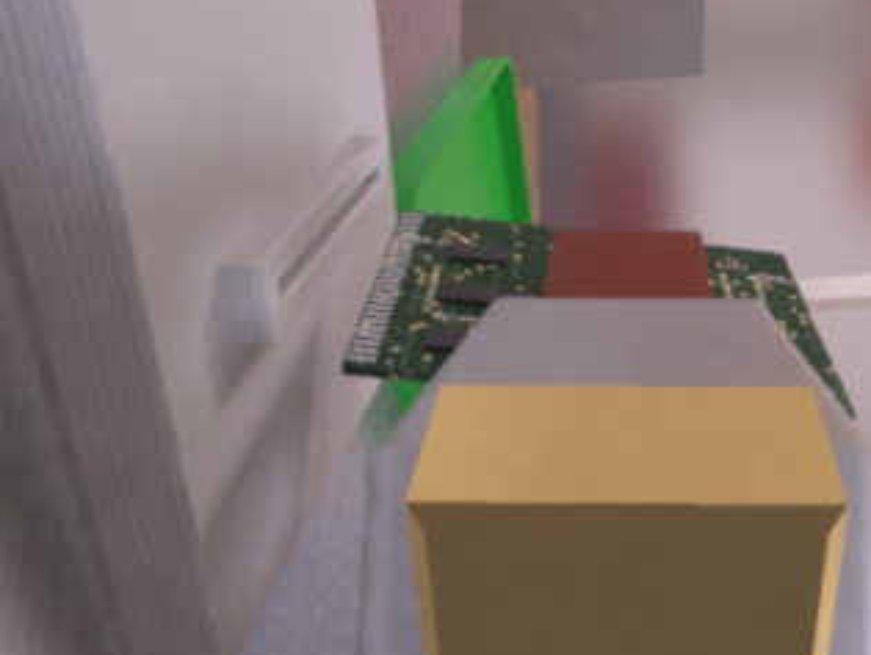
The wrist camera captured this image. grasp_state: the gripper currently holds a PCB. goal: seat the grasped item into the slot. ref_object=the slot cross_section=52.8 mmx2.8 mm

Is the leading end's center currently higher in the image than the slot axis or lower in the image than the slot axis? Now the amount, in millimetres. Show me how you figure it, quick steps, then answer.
Leading end at (376, 279), slot at (338, 223)
Gap along the axis ≈ 8.3 mm
Pushed straight in, it lands at (322, 279)
Its miss has a component of 56.0 px down in the image
Scale that way ≈ 6.4 px/mm
Offset = 56.0 / 6.4 = 8.8 mm
Answer: 8.8 mm lower

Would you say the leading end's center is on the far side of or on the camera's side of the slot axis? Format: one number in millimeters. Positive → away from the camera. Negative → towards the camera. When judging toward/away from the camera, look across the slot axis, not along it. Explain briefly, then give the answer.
Leading end at (376, 279), slot at (338, 223)
Gap along the axis ≈ 8.3 mm
Pushed straight in, it lands at (322, 279)
Its miss has a component of 15.8 px towards the camera
Scale that way ≈ 2.1 px/mm
Offset = 15.8 / 2.1 = 7.5 mm
Answer: -7.5

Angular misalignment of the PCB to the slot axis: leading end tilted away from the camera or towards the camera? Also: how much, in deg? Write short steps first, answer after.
If it were straight, the PCB would be seen about 74° from end-on
It's seen about 82° from end-on
Its tail end leans 82 - 74 = 8° away from the camera, so its leading end points towards the camera
Answer: 8° towards

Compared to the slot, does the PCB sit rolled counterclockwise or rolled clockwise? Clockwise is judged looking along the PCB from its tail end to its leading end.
Counterclockwise
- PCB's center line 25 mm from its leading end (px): (539, 297)
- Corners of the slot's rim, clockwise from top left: (379, 165), (381, 179), (281, 301), (278, 283)
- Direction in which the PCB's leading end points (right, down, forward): [-0.99, -0.11, -0.10]
